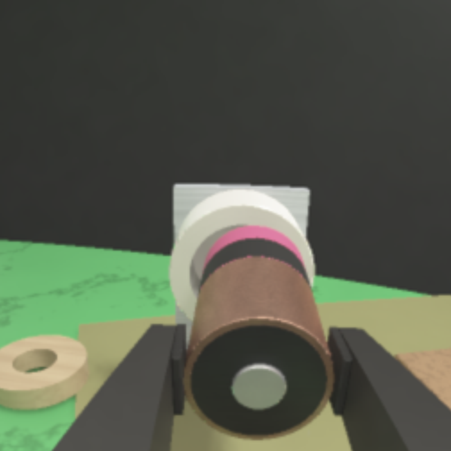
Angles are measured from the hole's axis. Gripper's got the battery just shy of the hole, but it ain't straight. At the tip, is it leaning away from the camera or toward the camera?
Toward
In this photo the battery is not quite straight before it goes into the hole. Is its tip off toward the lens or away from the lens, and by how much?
Toward the lens, 3°
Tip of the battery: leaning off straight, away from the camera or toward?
Toward
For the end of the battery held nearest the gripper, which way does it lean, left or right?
left
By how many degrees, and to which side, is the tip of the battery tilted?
3° to the right
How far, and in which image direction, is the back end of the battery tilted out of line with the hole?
3° to the left
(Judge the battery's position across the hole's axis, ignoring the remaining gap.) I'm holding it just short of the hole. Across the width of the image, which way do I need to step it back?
To the left.
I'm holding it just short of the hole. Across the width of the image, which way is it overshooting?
To the right.
